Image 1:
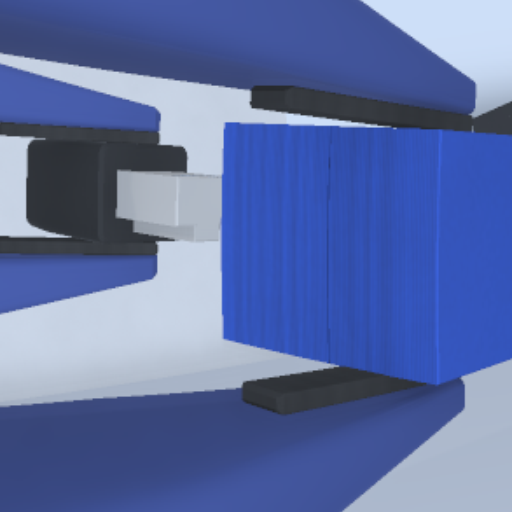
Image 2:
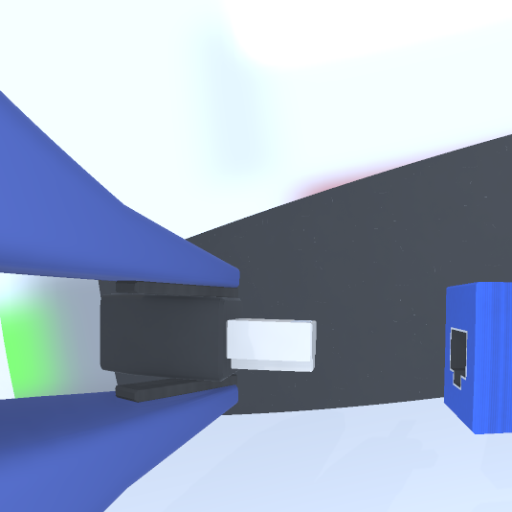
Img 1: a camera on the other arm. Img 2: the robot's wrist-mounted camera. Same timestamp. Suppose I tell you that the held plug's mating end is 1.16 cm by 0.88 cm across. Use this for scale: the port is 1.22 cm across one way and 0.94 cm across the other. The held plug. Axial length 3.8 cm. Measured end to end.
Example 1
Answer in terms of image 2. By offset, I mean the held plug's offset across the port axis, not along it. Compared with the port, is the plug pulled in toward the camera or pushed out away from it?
Pushed out

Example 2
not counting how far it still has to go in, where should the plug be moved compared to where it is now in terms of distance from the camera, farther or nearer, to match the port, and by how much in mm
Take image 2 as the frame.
nearer, 8 mm

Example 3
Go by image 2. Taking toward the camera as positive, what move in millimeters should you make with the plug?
8 mm

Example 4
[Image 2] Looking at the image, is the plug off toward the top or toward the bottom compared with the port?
It's off toward the top of the image.
